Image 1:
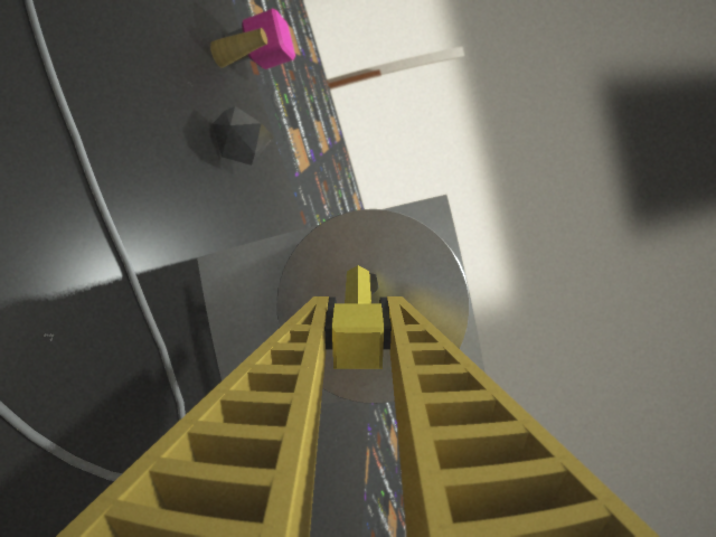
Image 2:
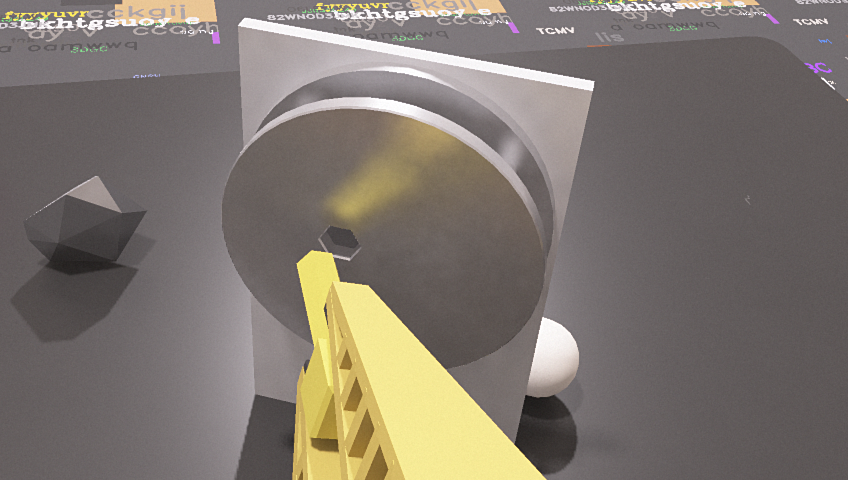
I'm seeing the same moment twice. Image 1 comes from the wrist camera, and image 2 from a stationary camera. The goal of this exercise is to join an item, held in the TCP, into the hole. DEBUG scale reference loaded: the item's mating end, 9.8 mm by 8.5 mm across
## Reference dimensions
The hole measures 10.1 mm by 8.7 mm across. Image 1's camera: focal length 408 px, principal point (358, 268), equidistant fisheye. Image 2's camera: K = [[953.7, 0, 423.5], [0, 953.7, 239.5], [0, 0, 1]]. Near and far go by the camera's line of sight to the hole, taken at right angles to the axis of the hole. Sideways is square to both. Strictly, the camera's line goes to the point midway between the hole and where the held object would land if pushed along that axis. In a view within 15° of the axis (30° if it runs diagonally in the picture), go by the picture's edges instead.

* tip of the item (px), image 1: (357, 277)
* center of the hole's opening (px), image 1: (366, 283)
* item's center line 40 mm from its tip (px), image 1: (357, 332)
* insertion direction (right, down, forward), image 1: [0.19, 0.03, 0.98]
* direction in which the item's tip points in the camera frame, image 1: [0.00, -0.38, 0.92]
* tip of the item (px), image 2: (316, 266)
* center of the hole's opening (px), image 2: (339, 243)
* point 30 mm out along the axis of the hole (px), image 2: (299, 328)
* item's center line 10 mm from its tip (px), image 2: (323, 292)
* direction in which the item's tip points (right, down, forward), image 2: [-0.23, -0.57, 0.79]
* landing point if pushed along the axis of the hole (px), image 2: (327, 244)
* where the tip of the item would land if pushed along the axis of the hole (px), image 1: (361, 277)

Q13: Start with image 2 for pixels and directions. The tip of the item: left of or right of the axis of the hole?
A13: left

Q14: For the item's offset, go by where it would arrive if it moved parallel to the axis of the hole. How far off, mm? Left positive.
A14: 2.5 mm

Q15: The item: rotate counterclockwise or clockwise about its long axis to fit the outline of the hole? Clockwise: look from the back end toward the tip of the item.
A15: counterclockwise

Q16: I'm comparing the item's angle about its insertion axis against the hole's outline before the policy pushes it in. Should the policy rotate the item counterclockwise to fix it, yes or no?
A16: Yes.

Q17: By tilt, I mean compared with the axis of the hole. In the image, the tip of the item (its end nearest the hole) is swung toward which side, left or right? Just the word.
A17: left

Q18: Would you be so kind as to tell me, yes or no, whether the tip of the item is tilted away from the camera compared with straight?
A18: Yes

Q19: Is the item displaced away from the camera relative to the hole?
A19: Yes
